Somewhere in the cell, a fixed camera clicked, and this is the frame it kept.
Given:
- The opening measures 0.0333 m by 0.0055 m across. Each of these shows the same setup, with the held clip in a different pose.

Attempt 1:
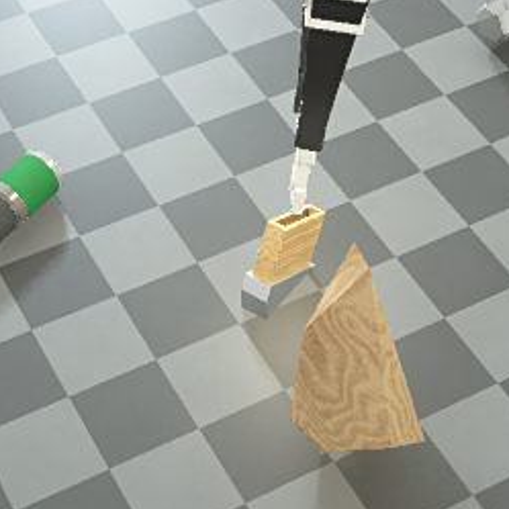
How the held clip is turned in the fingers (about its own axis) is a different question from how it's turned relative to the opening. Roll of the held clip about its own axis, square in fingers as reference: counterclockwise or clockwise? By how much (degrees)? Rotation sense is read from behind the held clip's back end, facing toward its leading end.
0 degrees
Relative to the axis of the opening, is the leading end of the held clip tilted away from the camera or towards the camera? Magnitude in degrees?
away, 1 degree
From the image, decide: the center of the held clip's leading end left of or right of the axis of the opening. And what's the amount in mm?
left, 3 mm
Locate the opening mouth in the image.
(297, 216)
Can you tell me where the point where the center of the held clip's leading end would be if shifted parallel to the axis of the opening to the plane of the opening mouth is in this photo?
(291, 213)
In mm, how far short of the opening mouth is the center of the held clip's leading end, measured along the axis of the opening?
6 mm

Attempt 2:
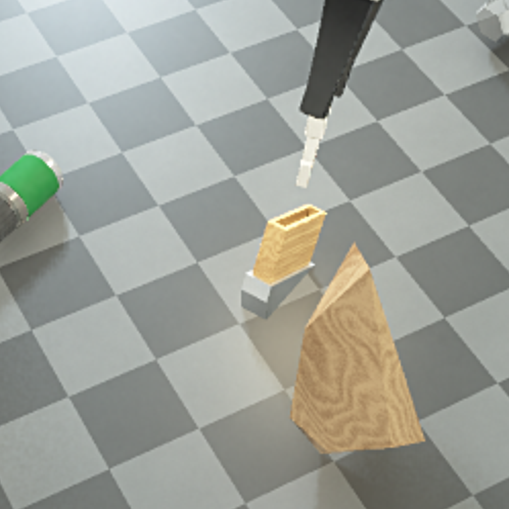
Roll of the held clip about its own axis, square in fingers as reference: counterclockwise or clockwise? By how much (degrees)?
counterclockwise, 5 degrees
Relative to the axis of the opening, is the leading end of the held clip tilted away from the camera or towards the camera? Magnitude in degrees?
away, 4 degrees
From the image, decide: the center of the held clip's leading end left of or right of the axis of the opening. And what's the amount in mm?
left, 3 mm
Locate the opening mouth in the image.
(297, 216)
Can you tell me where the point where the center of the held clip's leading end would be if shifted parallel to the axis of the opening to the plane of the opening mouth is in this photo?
(292, 213)
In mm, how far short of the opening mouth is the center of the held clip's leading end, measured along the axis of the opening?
21 mm
